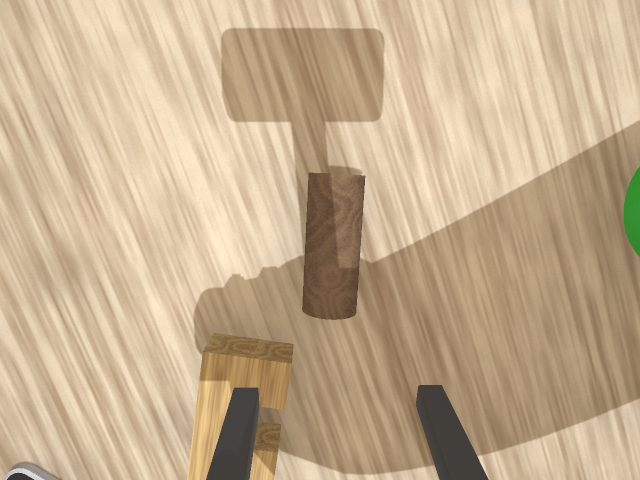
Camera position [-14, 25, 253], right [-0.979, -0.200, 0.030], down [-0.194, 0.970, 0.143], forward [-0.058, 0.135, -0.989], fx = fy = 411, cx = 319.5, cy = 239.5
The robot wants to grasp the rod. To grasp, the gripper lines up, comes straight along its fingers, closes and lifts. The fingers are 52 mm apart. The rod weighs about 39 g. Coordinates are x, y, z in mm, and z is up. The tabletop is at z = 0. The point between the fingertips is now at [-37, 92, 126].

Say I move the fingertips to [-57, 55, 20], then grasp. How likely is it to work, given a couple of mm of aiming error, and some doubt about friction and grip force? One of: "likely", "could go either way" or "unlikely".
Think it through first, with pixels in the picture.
Open fingertips: [325, 247] and [415, 247]
Their height above the table: 20 mm
Way in: a finger hits the rod at [325, 265].
Answer: unlikely

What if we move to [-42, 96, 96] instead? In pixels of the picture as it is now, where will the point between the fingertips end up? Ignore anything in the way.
[341, 369]

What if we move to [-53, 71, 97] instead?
[383, 317]
